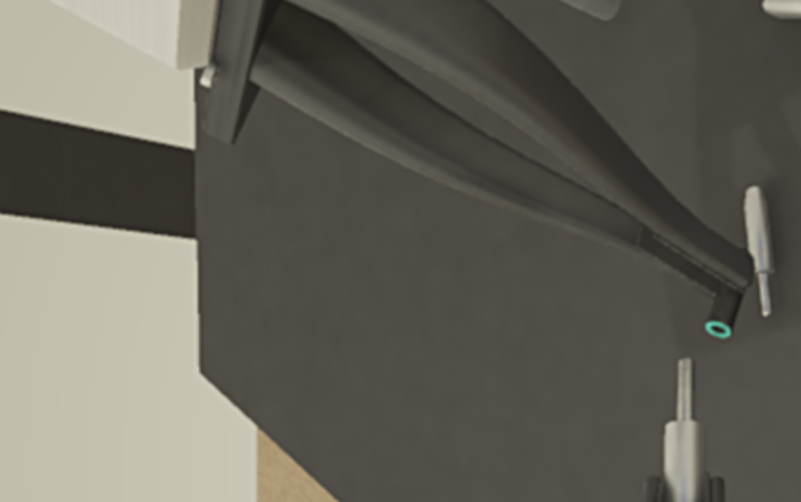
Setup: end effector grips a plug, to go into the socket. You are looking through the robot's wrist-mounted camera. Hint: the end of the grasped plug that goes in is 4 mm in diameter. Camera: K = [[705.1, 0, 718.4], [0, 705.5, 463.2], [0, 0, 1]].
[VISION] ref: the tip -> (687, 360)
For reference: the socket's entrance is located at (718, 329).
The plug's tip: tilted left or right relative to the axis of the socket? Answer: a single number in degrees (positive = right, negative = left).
-16.1
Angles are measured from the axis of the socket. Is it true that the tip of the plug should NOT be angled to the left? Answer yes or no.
yes
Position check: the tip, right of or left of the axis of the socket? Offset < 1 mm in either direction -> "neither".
left
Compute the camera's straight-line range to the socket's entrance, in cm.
18.1 cm
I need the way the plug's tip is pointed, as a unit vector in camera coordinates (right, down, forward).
[0.00, -0.95, 0.31]
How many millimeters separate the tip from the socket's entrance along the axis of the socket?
10.5 mm
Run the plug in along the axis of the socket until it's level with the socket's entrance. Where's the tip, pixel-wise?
(699, 324)
